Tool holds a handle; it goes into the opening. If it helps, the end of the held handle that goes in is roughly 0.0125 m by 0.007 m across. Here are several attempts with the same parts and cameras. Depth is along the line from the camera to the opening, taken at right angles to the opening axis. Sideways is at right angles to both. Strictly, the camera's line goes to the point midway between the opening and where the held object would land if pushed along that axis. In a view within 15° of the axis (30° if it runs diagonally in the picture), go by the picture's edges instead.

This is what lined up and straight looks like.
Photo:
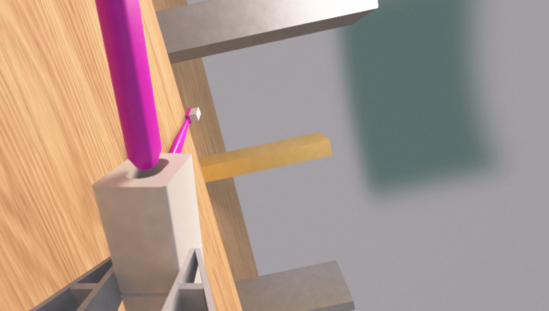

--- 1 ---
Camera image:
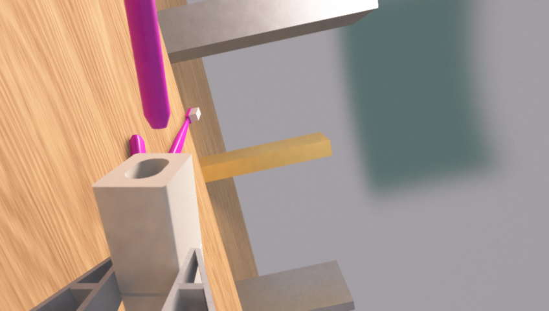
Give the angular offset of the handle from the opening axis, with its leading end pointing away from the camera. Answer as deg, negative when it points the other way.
0.0
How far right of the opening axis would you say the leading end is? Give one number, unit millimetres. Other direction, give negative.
5
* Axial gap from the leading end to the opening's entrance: 12 mm

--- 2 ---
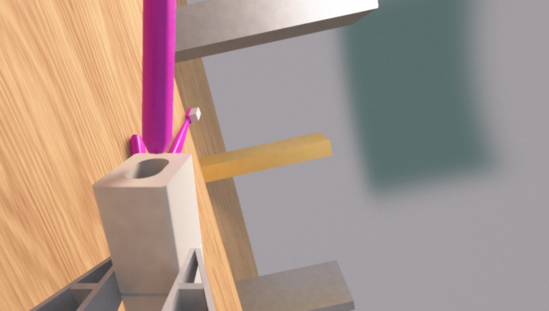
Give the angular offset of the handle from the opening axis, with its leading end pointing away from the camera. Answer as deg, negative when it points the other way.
-7.0
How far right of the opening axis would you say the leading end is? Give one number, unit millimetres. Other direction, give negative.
3
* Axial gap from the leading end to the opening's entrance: 4 mm

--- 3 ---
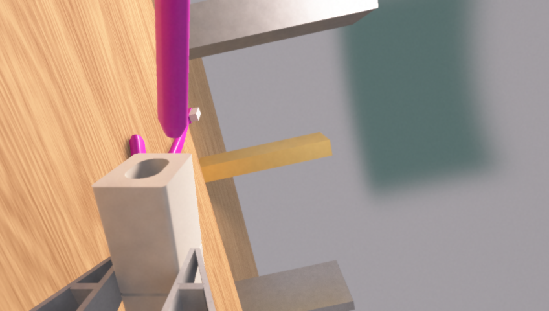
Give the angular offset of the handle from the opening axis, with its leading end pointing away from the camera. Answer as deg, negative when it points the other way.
5.9
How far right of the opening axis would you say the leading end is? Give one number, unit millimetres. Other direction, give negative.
8
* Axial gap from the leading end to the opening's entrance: 9 mm

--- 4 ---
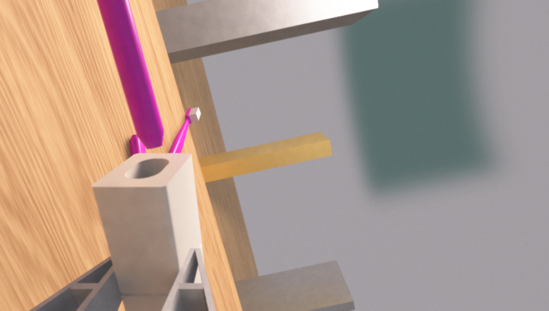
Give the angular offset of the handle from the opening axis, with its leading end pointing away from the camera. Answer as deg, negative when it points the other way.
-10.2
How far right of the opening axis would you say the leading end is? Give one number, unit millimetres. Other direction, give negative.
3
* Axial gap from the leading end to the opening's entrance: 7 mm

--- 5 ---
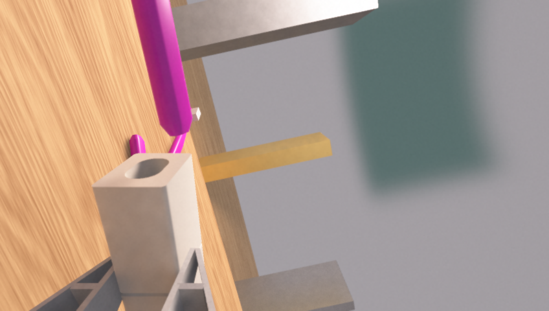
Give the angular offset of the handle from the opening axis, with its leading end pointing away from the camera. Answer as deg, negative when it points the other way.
-6.6
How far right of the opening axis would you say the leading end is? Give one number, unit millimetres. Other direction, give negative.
10
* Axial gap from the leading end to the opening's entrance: 8 mm

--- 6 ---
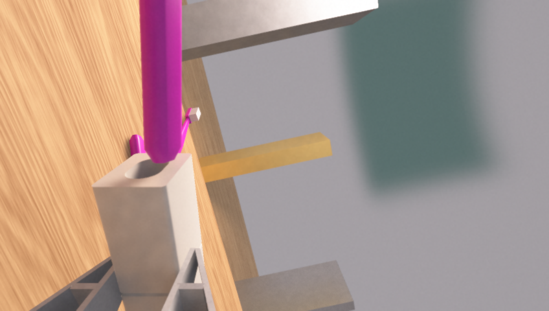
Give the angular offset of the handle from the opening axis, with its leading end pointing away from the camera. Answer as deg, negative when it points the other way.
-5.4
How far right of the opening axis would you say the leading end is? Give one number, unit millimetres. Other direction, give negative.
5
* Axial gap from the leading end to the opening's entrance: 2 mm

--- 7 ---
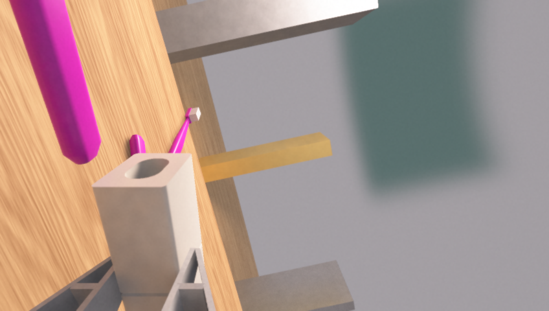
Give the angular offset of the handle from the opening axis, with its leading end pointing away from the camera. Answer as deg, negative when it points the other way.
8.9
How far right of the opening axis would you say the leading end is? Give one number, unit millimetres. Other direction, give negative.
-15
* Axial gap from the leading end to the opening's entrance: 1 mm
